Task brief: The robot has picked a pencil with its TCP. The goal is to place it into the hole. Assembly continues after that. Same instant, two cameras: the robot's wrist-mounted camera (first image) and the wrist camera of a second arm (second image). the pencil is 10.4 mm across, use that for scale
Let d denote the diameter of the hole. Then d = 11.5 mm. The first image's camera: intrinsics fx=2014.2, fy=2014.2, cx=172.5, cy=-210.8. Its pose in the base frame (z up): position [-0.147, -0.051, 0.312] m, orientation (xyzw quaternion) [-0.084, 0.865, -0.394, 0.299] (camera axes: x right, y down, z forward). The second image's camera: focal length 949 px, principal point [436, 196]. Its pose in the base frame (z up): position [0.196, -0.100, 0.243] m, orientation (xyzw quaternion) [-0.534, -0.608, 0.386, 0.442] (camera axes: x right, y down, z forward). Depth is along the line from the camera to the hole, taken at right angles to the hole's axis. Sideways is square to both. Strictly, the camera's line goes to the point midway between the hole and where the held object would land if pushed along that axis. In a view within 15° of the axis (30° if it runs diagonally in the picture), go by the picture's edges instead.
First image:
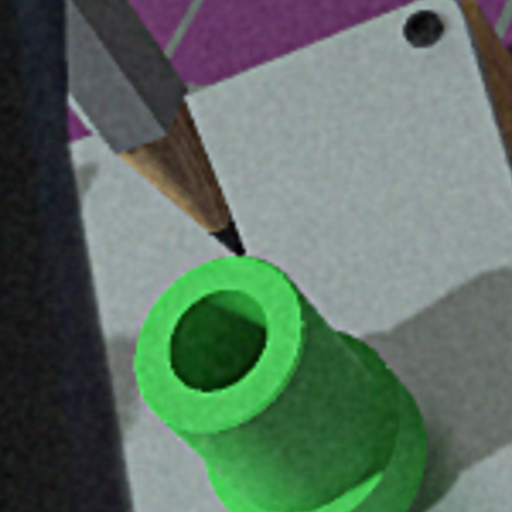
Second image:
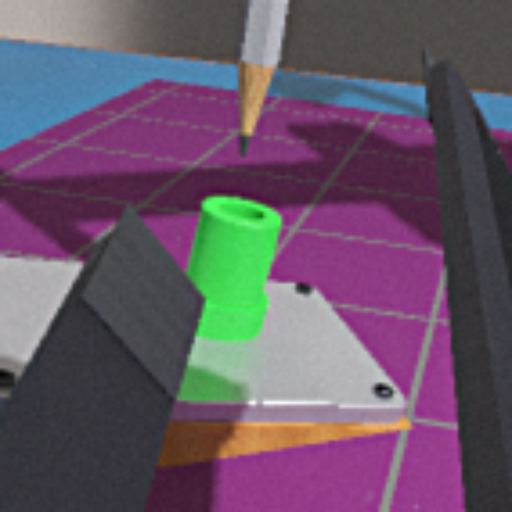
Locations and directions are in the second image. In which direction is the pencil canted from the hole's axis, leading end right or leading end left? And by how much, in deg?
5° right
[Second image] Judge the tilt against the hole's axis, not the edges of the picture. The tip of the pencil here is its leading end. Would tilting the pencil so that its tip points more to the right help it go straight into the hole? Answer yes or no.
no
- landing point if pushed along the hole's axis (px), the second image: [231, 199]
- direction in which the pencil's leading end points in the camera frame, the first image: [0.42, 0.69, 0.59]
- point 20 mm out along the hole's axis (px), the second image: [262, 134]
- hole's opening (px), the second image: [243, 211]
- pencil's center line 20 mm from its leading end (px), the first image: [156, 135]
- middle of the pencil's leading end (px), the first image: [241, 253]
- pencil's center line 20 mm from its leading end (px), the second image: [254, 78]
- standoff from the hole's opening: 11.7 mm
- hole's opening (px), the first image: [217, 339]
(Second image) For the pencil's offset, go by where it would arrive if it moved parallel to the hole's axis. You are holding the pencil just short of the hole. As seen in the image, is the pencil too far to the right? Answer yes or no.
No
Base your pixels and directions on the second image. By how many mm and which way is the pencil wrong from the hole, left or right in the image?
3.4 mm left
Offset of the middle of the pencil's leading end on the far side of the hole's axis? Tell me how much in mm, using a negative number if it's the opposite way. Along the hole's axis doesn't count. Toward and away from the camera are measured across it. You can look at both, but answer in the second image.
7.5
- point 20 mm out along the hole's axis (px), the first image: [131, 248]
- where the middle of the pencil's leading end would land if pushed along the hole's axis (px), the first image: [287, 306]
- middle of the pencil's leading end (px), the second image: [242, 156]
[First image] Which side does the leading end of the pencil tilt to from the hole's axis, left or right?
left
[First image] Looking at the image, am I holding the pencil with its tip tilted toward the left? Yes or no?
Yes
